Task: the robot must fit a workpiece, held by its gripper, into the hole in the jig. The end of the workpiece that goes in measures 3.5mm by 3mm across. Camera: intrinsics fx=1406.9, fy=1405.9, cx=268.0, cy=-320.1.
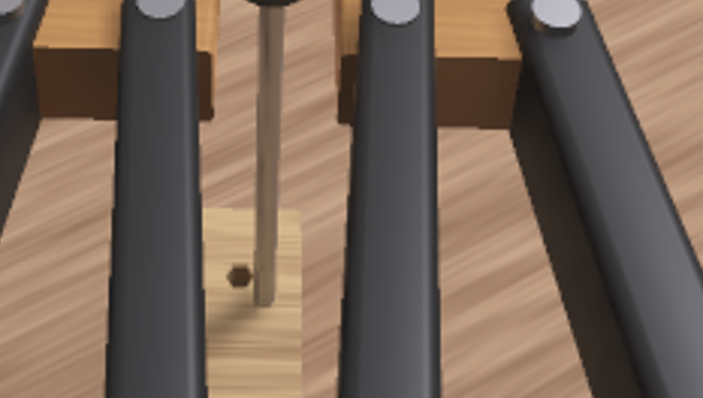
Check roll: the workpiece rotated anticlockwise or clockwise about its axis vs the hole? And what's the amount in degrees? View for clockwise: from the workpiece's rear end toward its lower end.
Unclear from this view: probably between 9° clockwise and 27° anticlockwise. I'd look again from closer, or from another side.
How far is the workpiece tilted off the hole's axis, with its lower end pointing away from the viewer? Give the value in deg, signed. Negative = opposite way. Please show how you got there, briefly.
Lower end at (264, 299)
50 mm back along its center line: (269, 93)
If it were straight, that would be at (269, 93)
The difference has a component of 0.0 px toward the viewer
At about 5.72 px/mm, that's 0.0 / 5.72 = 0.0 mm
Its rear end leans asin(0.0 / 50) = 0° that way
Answer: 0
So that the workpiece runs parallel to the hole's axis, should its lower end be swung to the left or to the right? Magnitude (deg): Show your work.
Lower end at (264, 299)
50 mm back along its center line: (269, 93)
If it were straight, that would be at (269, 93)
The difference has a component of 0.0 px to the right
At about 7.11 px/mm, that's 0.0 / 7.11 = 0.0 mm
Its rear end leans asin(0.0 / 50) = 0° that way
Answer: 0°
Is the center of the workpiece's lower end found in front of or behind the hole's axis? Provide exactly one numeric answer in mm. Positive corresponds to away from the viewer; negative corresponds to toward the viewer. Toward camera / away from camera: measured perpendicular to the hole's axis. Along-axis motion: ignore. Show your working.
Lower end at (264, 299), hole at (239, 276)
Gap along the axis ≈ 0.1 mm
Pushed straight in, it lands at (264, 300)
Its miss has a component of 23.5 px toward the viewer
Scale that way ≈ 5.68 px/mm
Offset = 23.5 / 5.68 = 4.1 mm
Answer: -4.1
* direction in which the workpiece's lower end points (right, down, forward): [-0.02, 0.83, 0.56]
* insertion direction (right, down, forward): [-0.02, 0.83, 0.56]
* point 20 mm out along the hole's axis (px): (240, 200)
